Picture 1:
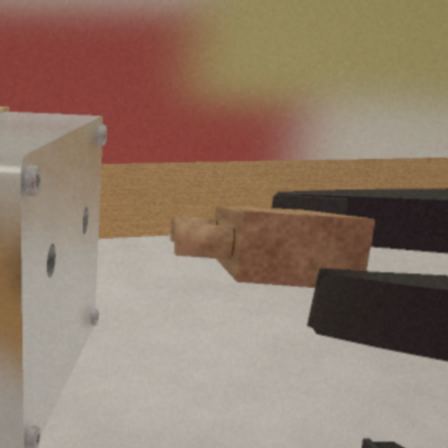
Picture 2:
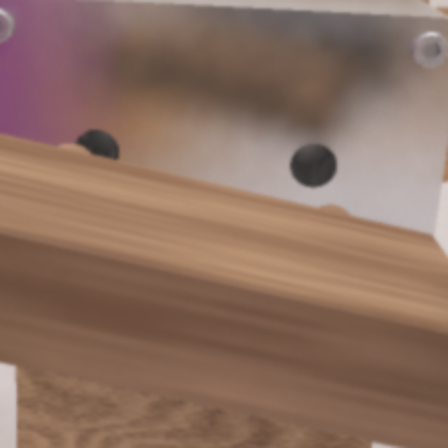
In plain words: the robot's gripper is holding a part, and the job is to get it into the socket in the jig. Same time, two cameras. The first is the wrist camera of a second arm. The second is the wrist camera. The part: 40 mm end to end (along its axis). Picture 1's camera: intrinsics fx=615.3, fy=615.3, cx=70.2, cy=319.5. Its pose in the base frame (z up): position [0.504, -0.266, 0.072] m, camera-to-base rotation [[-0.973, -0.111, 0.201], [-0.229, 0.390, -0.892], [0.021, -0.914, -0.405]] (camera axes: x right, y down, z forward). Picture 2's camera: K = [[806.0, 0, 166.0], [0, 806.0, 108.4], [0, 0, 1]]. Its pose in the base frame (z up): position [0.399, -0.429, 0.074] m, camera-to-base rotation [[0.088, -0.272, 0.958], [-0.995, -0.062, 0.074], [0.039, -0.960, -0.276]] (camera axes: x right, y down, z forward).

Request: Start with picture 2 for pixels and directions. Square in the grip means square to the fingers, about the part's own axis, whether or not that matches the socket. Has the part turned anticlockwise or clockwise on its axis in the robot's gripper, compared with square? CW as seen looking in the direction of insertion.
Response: Clockwise

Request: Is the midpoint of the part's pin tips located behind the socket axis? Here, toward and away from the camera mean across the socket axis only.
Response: No

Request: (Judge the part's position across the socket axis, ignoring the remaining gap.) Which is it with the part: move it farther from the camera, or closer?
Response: Move it farther from the camera, 4 mm.

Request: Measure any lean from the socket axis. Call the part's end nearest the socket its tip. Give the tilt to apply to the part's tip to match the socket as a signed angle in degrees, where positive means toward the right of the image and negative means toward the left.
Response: +5°

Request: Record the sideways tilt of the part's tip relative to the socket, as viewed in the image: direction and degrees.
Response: Left, 5°

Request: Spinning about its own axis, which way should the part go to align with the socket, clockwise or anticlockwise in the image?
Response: It should go anticlockwise.

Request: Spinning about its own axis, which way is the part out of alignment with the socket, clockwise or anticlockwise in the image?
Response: It's out clockwise.
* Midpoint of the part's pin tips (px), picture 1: (172, 233)
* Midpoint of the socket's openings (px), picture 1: (70, 238)
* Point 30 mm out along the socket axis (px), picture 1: (180, 248)
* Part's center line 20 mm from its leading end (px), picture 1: (250, 238)
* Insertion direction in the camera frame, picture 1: [-0.97, -0.11, 0.20]
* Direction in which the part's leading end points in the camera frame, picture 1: [-0.99, -0.08, 0.12]
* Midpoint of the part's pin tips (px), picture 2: (201, 196)
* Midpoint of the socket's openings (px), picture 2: (204, 158)
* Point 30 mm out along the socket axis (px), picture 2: (195, 224)
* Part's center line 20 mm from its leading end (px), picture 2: (207, 257)
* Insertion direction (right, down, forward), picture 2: [0.09, -0.27, 0.96]
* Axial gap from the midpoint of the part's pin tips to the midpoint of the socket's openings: 28 mm
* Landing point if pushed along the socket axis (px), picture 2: (208, 140)
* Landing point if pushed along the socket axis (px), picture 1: (70, 225)

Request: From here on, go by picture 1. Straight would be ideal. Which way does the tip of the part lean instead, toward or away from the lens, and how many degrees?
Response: Toward the lens, 5°

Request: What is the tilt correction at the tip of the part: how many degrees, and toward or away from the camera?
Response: 5° away from the camera
